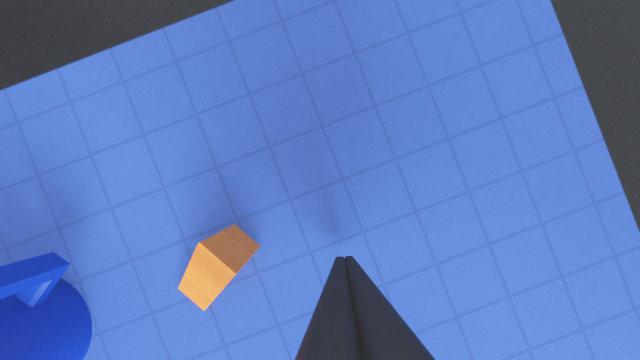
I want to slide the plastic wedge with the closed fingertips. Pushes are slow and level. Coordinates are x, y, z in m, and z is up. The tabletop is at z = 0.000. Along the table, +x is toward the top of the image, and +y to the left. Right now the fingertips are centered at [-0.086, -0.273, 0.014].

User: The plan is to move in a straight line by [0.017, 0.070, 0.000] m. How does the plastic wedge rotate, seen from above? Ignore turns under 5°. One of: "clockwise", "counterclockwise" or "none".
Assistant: counterclockwise

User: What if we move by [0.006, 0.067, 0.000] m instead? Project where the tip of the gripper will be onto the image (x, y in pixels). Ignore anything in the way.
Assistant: [234, 251]

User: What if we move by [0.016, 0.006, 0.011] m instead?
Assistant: [336, 239]
